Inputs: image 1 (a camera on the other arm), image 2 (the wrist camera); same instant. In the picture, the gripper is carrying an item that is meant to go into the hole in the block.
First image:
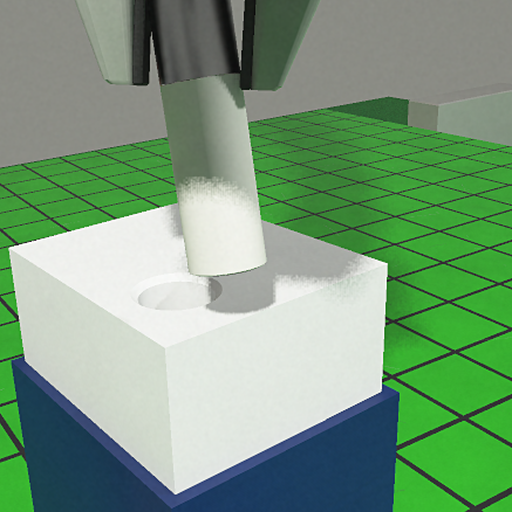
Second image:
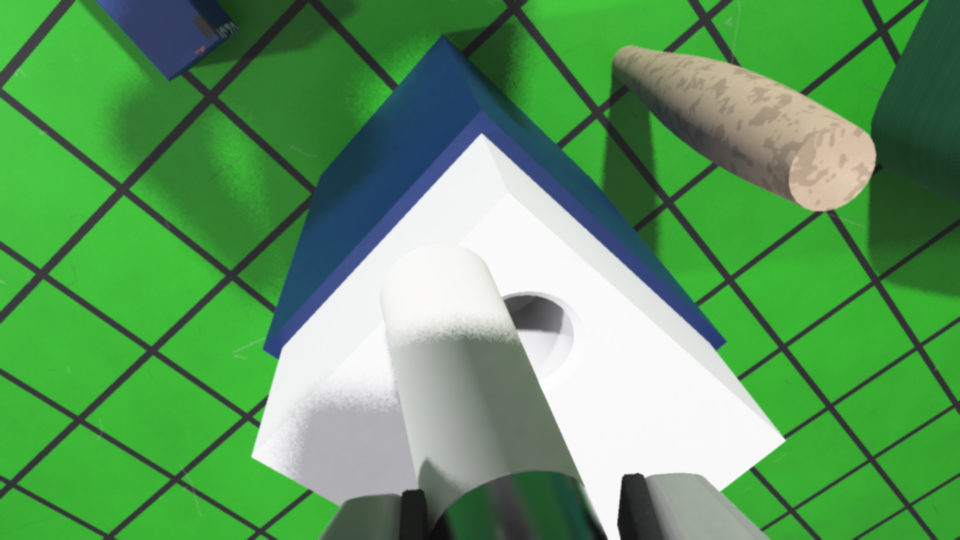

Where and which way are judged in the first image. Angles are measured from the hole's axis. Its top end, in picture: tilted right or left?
left

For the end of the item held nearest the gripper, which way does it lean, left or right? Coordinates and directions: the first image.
left

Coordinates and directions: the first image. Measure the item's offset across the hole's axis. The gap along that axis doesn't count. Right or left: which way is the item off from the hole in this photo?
It's off to the right.

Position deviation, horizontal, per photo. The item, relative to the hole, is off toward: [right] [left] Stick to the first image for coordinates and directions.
Right

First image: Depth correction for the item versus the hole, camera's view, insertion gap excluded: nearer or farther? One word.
farther

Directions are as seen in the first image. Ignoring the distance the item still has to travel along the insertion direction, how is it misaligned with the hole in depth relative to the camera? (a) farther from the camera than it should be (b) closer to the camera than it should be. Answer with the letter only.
b

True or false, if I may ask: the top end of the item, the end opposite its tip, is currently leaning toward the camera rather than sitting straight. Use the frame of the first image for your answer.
False

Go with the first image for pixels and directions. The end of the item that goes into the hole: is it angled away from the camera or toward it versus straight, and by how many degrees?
Toward the camera, 11°

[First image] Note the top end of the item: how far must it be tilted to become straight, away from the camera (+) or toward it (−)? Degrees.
-11°
